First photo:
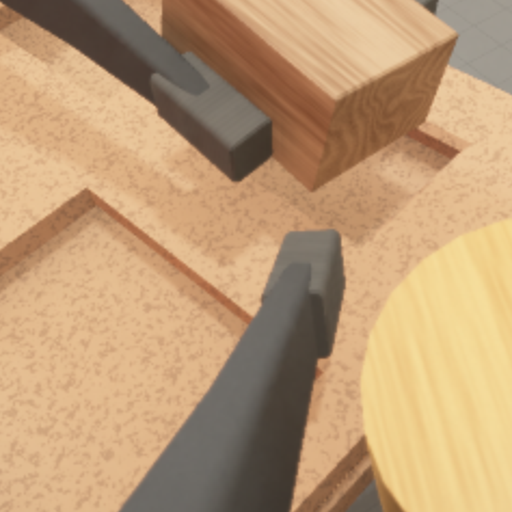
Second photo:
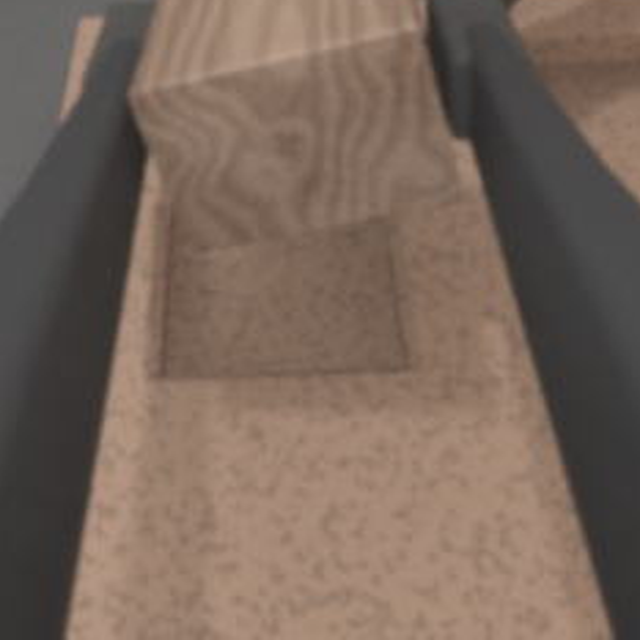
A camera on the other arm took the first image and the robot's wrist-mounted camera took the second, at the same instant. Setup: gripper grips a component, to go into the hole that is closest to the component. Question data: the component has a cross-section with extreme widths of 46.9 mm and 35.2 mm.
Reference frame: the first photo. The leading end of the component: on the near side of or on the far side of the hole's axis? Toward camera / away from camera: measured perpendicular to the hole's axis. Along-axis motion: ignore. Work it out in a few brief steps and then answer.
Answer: The first photo: leading end at (294, 90), hole at (337, 147)
The second photo: leading end at (322, 127), hole at (276, 226)
Let g be the gap along the axis, d the offset away from the first photo's camera, and s the offset to the right in the first photo
s ≈ -6.7 mm
In the first photo it looks 13.8 mm out along the axis: 0.72 g + 0.69 d + 0.02 s = 13.8
In the second photo it looks 13.6 mm out along the axis: 0.6 g - 0.62 d + 0.51 s = 13.6
Solving: g = 23.7 mm, d = -4.5 mm
Answer: near side
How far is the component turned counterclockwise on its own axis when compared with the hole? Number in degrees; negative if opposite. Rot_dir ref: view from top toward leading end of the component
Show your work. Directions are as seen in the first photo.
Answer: Across its leading end, its midline runs from (225, 31) to (369, 155)
Matched to the hole, that would run from (224, 32) to (370, 154)
So it's rolled about 1° clockwise
Answer: -1
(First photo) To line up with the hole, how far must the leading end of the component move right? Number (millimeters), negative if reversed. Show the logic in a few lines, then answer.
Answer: Leading end at (294, 90), hole at (337, 147)
Gap along the axis ≈ 23.7 mm
Pushed straight in, it lands at (312, 166)
Its miss has a component of 28.0 px left
Scale that way ≈ 4.16 px/mm
Offset = 28.0 / 4.16 = 6.7 mm
Answer: 6.7
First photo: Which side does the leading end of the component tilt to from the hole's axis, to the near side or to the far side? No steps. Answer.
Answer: far side
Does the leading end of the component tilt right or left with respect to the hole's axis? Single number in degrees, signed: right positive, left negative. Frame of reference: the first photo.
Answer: -19
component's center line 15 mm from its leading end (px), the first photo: (306, 36)
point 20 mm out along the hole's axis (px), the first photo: (324, 84)
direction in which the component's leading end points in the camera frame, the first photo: [-0.24, 0.64, 0.73]
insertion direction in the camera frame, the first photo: [0.09, 0.66, 0.74]
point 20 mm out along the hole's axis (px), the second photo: (268, 145)
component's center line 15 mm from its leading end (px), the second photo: (294, 41)
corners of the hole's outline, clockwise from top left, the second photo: (174, 123), (371, 113), (408, 358), (157, 368)
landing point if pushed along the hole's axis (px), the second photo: (326, 225)
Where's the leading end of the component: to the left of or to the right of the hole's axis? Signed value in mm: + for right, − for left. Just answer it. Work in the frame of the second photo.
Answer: 8.1
